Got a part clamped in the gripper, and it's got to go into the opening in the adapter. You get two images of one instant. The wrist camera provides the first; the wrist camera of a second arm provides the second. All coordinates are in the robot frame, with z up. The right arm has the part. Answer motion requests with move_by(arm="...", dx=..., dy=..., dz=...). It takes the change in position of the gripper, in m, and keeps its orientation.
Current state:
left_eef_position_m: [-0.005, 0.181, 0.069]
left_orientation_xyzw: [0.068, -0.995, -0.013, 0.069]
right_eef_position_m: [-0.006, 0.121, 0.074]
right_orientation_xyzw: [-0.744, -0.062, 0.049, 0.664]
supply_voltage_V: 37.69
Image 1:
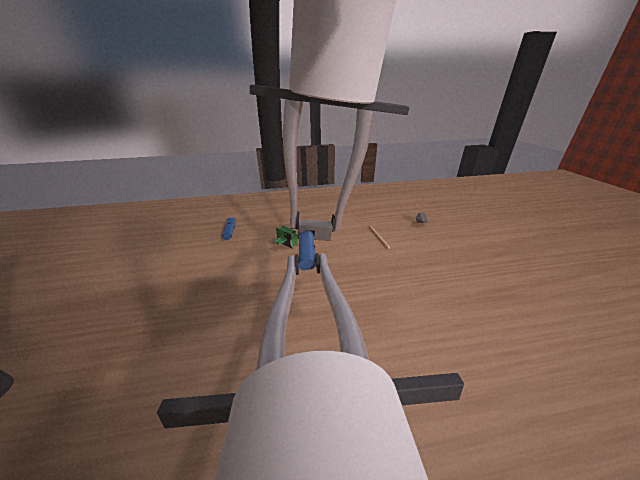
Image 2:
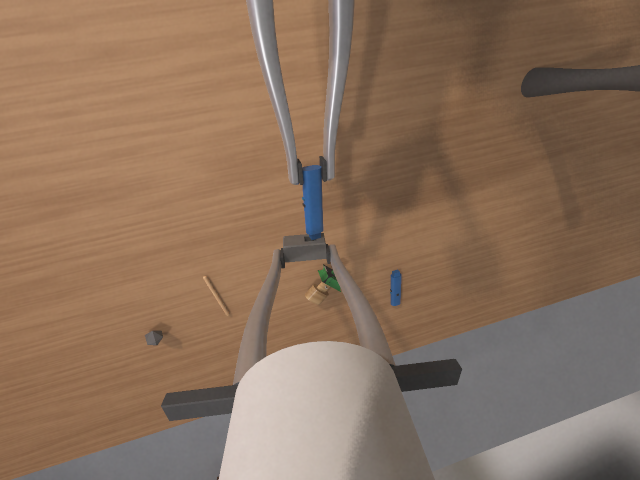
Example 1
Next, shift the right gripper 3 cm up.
move_by(arm="right", dx=0.000, dy=0.000, dz=0.030)
